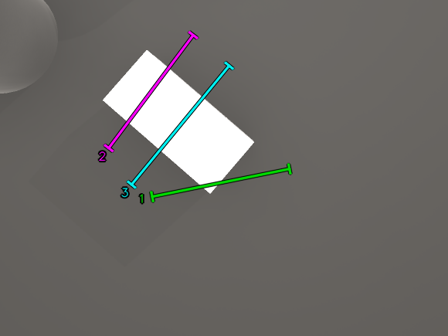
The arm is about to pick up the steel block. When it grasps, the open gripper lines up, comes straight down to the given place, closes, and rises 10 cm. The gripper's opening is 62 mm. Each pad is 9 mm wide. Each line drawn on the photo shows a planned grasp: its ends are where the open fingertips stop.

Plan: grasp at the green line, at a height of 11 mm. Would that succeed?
No
